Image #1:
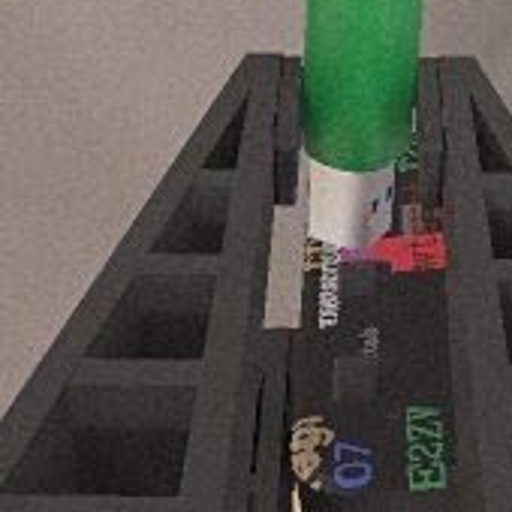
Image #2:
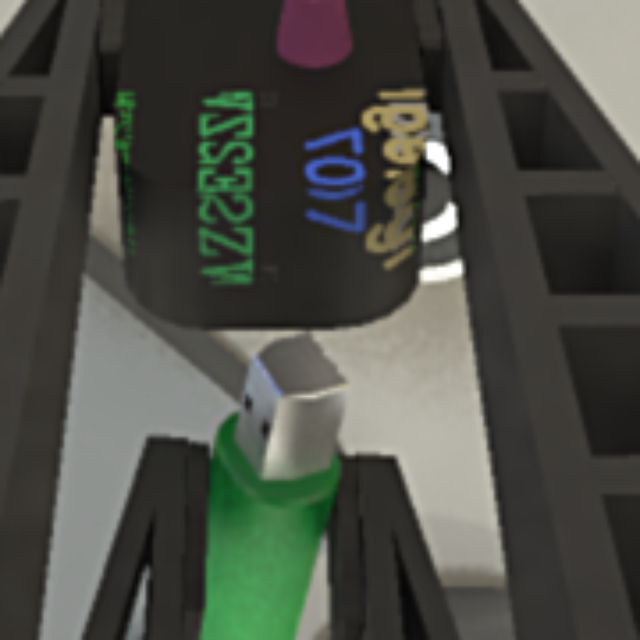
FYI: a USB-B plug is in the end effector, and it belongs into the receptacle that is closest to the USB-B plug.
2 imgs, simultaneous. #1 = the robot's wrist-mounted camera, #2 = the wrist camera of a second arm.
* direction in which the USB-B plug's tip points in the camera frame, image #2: [0.16, -0.83, -0.54]
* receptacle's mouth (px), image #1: (363, 376)
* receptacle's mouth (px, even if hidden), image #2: (313, 190)
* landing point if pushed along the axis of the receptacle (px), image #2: (298, 190)
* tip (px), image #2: (298, 365)
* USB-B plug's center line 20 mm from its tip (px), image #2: (265, 503)
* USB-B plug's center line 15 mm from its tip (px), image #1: (358, 120)
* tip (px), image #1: (351, 230)
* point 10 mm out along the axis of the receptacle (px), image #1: (353, 312)
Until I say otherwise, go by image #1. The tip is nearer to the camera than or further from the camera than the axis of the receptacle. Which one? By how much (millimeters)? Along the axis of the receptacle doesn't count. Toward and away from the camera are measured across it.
0 mm
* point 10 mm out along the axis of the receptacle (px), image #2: (312, 272)
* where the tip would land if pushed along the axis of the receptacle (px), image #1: (373, 376)
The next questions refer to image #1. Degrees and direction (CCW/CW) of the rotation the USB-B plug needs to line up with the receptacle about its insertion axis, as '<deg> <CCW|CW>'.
28.8 CCW
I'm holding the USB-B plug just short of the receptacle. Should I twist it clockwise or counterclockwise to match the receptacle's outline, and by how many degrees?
Counterclockwise, 28.8 degrees.
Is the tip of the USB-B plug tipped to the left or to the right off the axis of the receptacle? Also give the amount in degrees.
9.8 degrees left
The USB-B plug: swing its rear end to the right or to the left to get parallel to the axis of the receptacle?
left
